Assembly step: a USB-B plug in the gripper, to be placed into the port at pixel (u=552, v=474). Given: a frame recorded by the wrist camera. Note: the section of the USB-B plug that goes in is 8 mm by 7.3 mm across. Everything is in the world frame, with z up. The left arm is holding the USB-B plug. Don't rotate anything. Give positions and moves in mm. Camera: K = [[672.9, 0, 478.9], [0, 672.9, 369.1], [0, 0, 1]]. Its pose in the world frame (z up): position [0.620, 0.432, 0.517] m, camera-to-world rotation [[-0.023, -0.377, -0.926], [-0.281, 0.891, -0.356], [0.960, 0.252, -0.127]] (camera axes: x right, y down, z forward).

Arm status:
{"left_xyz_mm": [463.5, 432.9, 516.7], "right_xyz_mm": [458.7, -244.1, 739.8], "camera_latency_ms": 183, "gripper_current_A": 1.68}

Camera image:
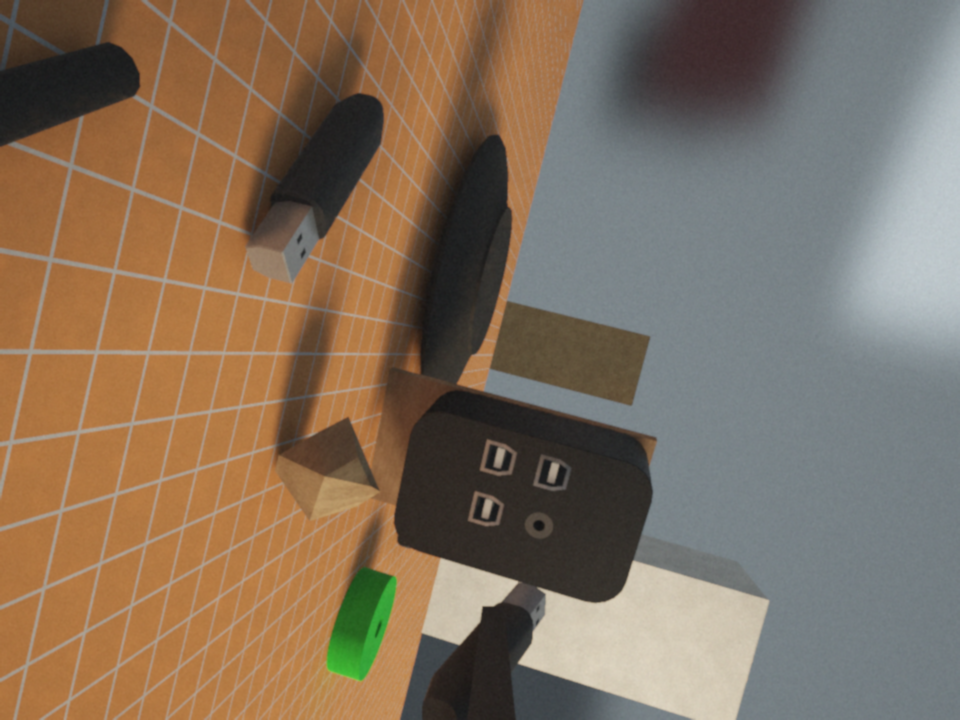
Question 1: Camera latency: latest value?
183 ms
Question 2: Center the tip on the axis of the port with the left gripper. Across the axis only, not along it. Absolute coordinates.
[472.2, 421.2, 514.5]
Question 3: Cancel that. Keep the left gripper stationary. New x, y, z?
[463.5, 432.9, 516.7]
